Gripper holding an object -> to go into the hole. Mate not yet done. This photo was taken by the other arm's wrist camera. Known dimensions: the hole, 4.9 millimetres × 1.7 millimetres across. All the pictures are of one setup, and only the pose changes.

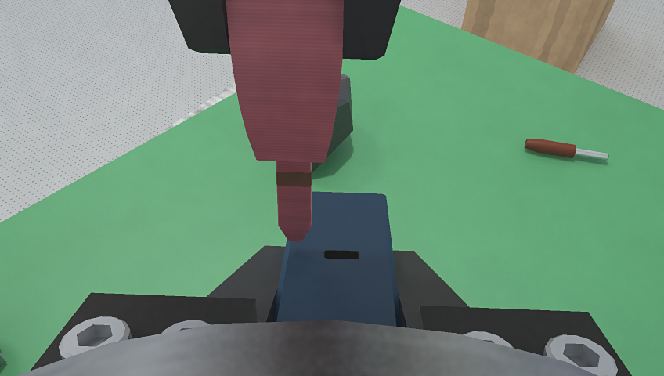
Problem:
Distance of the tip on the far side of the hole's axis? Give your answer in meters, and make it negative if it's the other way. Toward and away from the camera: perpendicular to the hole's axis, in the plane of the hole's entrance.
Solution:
0.001
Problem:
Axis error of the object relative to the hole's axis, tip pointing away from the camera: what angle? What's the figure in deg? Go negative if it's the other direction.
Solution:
-2
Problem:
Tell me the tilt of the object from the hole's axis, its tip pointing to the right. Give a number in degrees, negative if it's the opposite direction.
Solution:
0
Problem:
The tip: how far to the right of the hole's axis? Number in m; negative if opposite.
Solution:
-0.007
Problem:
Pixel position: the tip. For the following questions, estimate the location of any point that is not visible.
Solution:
[295, 240]
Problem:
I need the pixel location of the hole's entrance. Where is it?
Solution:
[341, 254]

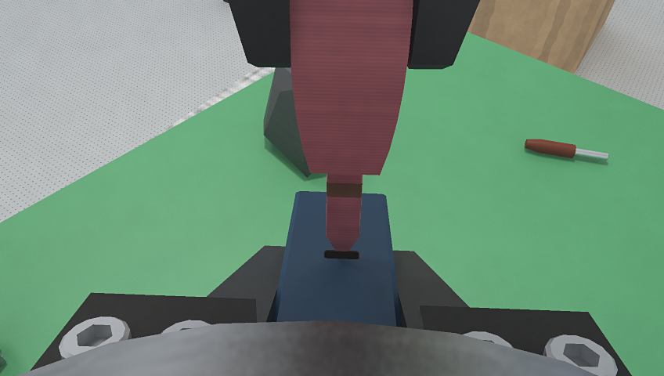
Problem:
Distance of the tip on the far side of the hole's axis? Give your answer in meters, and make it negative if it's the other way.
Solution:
0.000
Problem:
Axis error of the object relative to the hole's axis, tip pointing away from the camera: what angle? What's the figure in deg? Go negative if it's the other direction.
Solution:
0
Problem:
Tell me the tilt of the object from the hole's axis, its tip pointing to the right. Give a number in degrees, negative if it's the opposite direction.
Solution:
0
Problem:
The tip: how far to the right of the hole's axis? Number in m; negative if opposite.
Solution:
0.000
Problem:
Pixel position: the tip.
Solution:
[342, 249]
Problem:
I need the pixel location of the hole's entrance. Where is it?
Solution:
[341, 254]

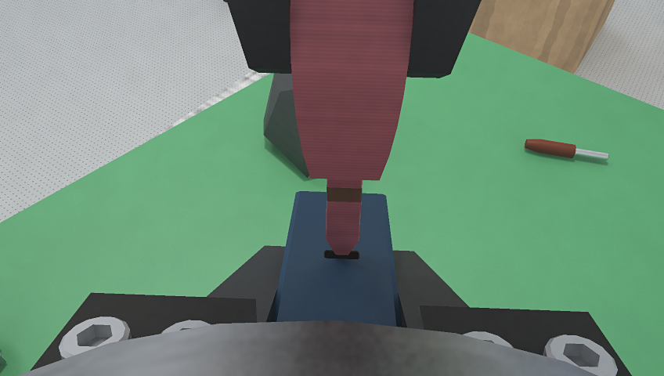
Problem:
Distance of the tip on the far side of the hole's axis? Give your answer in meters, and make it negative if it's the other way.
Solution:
0.000
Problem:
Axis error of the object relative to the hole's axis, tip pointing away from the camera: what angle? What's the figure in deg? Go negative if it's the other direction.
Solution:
0
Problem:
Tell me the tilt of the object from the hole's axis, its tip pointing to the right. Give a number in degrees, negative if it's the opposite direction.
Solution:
0
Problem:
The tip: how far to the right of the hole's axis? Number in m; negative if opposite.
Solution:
0.000
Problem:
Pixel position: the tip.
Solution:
[341, 253]
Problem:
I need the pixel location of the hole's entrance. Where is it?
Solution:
[341, 254]

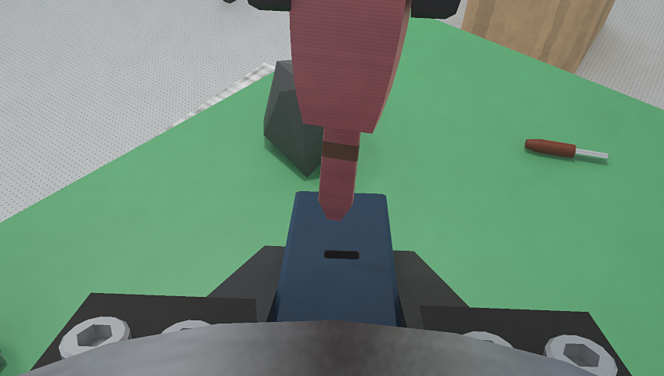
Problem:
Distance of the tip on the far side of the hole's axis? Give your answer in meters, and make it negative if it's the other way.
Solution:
0.000
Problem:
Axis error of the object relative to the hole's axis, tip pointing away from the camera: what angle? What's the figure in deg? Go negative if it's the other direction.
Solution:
-5
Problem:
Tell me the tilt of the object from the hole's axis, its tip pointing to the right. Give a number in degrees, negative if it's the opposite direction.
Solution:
-3
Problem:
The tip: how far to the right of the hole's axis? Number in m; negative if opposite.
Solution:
-0.001
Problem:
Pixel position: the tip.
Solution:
[333, 219]
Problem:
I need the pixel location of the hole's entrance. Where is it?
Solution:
[341, 254]

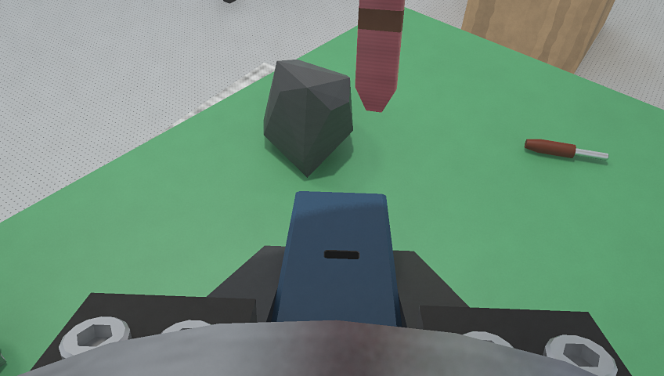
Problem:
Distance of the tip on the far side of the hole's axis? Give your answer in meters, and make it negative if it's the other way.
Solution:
-0.002
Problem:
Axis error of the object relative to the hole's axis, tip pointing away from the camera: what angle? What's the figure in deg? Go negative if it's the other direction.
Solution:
0
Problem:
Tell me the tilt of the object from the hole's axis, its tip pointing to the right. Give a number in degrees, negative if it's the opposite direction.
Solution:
0
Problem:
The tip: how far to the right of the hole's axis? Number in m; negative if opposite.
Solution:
0.003
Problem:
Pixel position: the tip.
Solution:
[374, 110]
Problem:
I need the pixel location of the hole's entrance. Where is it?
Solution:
[341, 254]

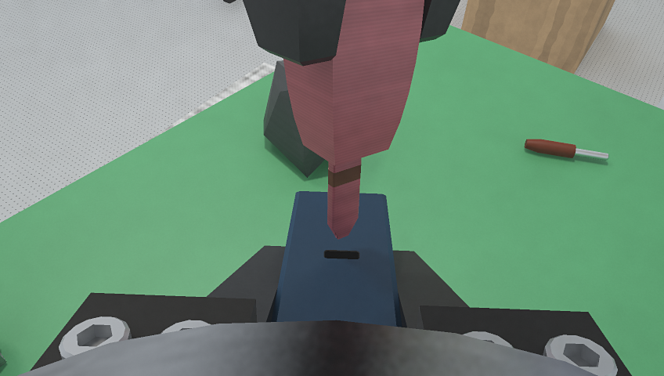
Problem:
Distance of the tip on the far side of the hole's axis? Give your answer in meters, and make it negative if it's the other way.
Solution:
0.001
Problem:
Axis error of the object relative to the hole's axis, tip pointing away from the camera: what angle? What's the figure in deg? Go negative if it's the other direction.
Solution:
0
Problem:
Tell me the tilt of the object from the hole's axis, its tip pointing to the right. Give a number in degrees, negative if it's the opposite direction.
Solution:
0
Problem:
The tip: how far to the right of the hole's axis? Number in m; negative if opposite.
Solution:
0.000
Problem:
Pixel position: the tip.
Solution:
[342, 236]
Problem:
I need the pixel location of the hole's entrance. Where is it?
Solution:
[341, 254]

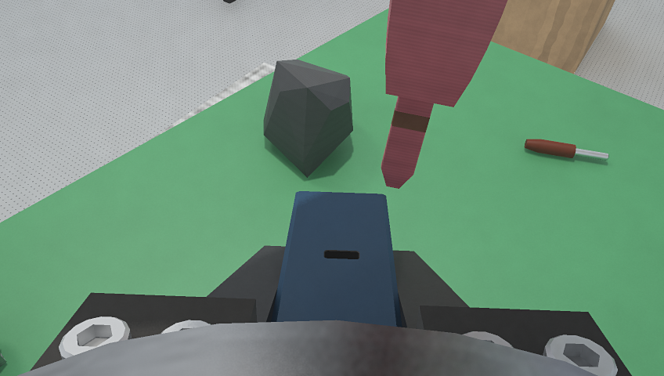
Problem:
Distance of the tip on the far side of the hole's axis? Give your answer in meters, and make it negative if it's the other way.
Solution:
0.005
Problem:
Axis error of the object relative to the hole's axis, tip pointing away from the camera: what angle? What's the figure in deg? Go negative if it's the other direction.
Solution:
-2
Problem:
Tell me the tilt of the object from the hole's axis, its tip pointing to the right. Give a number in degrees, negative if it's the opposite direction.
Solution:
-8
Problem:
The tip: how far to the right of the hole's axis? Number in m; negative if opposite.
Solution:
0.006
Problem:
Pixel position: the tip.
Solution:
[392, 186]
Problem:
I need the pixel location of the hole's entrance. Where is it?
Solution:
[341, 254]

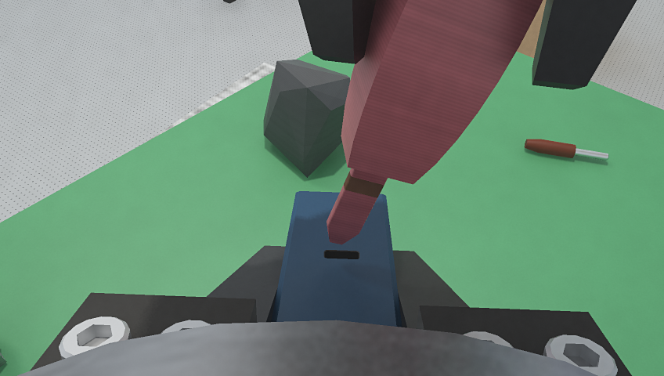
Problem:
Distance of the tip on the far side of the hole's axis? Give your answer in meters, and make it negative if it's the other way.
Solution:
-0.001
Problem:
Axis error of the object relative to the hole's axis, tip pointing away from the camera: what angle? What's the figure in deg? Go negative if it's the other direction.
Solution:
4
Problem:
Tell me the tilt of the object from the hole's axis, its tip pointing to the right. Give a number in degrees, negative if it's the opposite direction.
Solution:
-19
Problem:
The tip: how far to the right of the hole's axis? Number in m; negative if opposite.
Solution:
-0.001
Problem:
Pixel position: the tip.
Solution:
[335, 242]
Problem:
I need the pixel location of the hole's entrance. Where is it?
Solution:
[341, 254]
